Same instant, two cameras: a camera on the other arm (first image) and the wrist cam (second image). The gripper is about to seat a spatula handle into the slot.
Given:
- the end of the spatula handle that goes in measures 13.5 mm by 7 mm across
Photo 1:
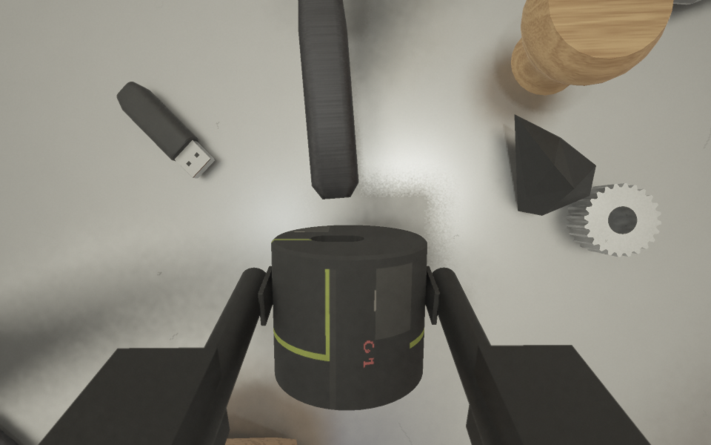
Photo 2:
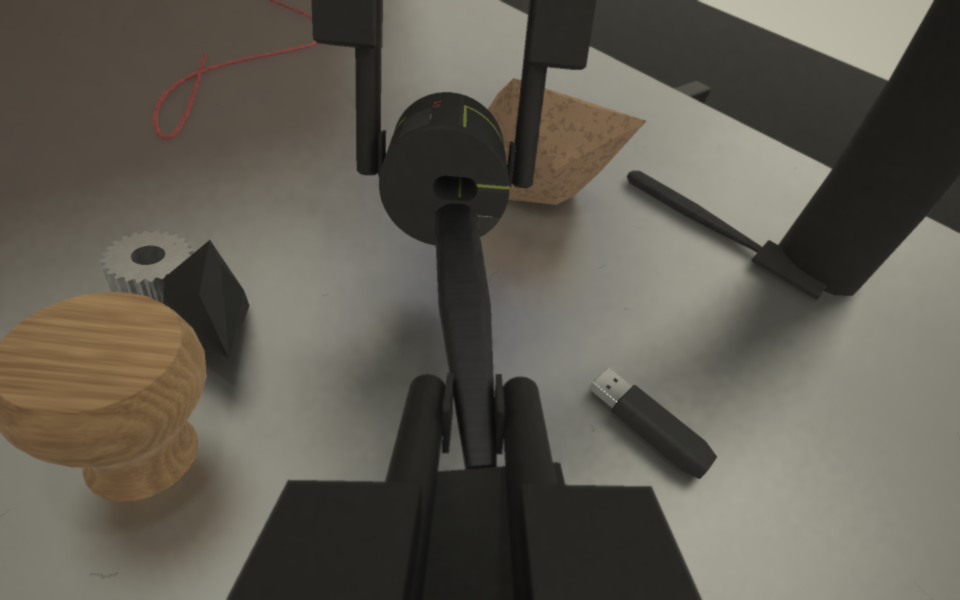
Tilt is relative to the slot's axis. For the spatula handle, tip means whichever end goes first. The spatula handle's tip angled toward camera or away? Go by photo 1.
toward
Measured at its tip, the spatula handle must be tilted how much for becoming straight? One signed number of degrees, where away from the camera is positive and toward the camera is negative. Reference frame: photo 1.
+4°
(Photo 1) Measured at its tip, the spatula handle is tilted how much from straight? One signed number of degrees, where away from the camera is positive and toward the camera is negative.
-4°
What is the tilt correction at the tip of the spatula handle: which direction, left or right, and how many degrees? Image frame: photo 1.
Left, 5°
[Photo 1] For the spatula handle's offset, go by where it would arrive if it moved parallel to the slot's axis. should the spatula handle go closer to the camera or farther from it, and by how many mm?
closer to the camera, 2.0 mm
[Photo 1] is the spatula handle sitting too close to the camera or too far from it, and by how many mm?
too far from the camera, 2.0 mm
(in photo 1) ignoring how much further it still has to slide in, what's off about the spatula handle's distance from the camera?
it's too far
